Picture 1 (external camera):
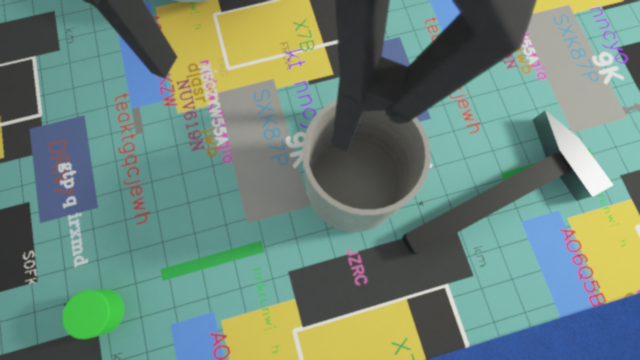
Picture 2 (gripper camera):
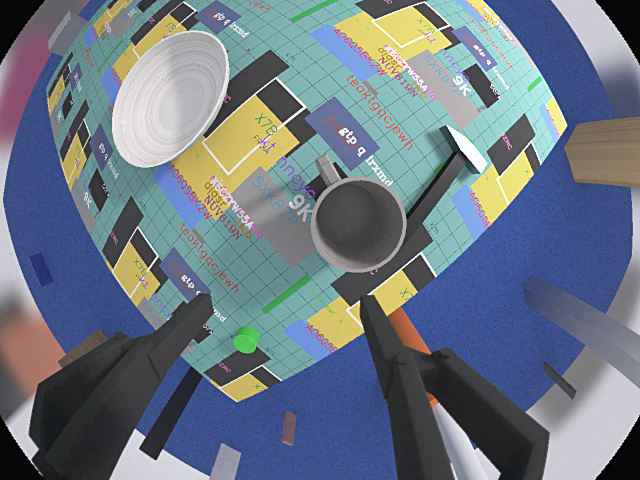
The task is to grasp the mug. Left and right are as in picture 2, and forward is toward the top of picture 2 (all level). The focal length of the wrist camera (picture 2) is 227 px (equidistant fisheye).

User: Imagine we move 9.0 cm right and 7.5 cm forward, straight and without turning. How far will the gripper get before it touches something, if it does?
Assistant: All the way

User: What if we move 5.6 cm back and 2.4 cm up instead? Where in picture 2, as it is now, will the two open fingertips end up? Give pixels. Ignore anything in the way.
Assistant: [218, 400] and [356, 407]

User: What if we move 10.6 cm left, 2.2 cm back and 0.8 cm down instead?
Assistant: [116, 308] and [190, 322]

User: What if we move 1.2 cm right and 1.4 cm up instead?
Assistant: [221, 317] and [388, 318]

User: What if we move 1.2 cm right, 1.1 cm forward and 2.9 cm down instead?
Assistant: [245, 268] and [372, 267]

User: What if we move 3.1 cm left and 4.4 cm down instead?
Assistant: [200, 274] and [304, 276]

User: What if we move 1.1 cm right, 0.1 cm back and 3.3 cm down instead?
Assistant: [247, 283] and [368, 282]

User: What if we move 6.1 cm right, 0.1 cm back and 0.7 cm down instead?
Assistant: [320, 304] and [452, 295]
